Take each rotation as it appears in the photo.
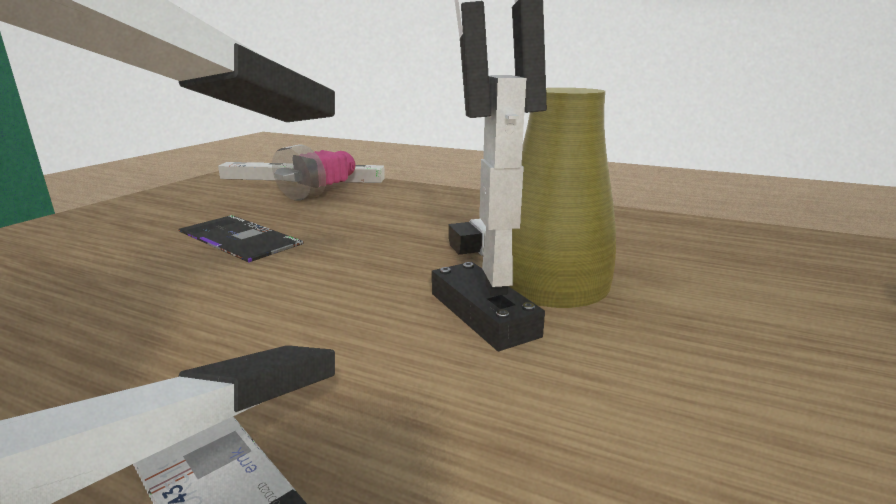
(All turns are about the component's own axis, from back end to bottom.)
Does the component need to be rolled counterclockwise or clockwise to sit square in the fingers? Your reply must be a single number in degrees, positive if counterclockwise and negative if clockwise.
-6
